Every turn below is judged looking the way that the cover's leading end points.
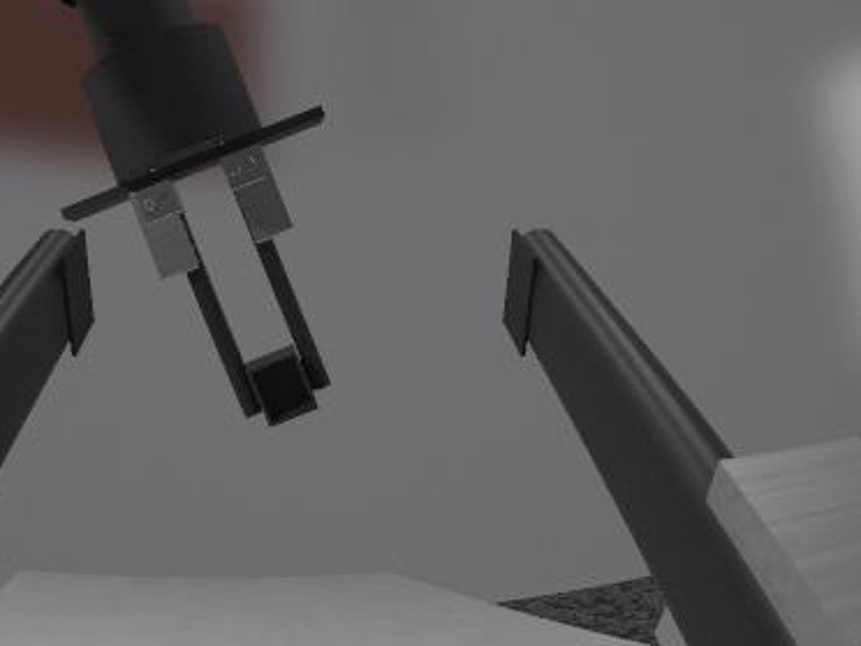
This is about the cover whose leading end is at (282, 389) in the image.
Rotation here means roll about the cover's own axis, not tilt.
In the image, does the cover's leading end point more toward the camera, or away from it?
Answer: Toward
